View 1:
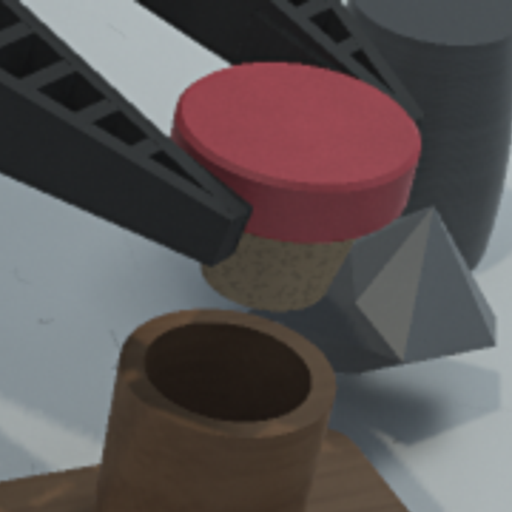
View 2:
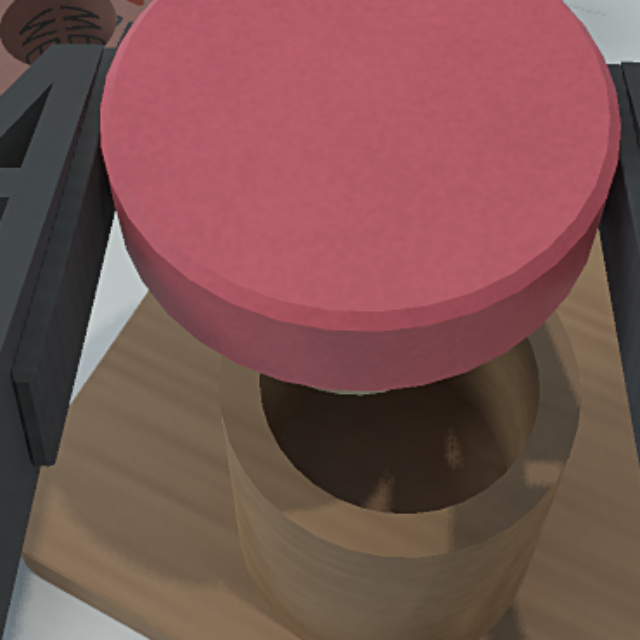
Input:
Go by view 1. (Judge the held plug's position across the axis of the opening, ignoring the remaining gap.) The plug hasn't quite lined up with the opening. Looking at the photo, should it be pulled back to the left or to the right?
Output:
It should be pulled back to the left.
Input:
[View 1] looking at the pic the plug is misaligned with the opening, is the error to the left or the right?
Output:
to the right
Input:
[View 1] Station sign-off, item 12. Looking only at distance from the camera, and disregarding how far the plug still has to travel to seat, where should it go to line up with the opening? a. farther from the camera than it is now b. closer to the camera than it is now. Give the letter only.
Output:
b
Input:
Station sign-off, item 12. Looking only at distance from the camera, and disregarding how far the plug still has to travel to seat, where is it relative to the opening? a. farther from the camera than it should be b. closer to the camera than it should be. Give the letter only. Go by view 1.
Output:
a
